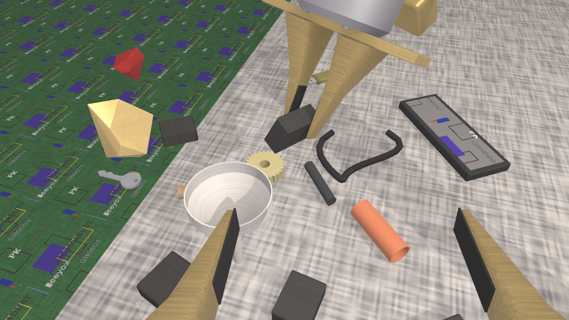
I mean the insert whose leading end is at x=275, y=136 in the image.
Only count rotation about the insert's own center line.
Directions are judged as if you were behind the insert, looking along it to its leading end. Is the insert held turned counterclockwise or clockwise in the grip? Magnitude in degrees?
24° counterclockwise
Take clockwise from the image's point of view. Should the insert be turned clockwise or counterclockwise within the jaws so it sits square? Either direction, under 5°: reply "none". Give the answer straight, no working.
counterclockwise
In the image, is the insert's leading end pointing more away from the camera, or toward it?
toward
